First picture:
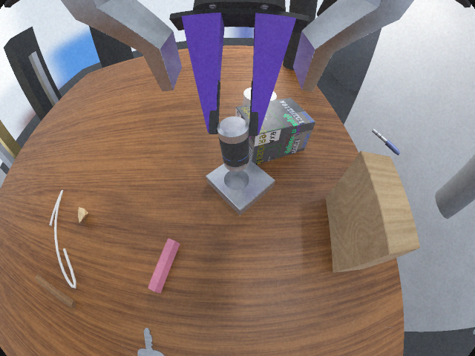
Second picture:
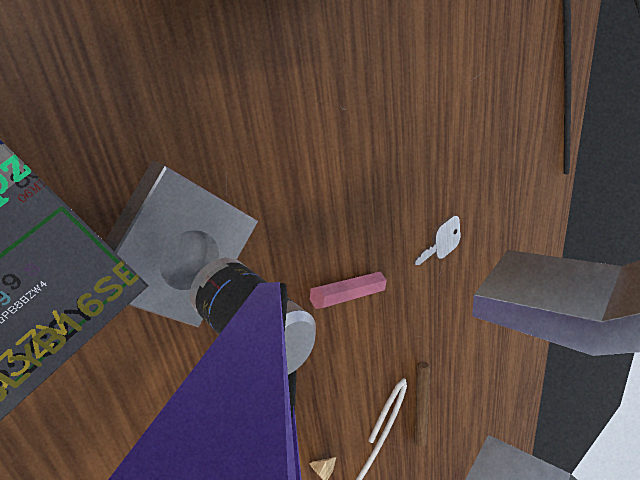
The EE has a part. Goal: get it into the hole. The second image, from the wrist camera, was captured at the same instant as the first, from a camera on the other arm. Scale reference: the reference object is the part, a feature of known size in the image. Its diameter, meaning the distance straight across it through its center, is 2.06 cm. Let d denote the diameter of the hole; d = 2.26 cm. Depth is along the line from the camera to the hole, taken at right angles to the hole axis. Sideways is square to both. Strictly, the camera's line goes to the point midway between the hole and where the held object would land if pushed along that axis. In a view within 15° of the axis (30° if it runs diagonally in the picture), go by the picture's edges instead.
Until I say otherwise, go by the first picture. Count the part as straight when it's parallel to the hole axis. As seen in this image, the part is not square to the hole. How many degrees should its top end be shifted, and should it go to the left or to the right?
4.2 degrees, to the right

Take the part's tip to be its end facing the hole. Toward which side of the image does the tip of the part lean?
Right

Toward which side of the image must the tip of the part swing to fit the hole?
Left

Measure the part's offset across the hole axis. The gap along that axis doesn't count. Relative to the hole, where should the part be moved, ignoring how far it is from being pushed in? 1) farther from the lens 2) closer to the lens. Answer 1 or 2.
2
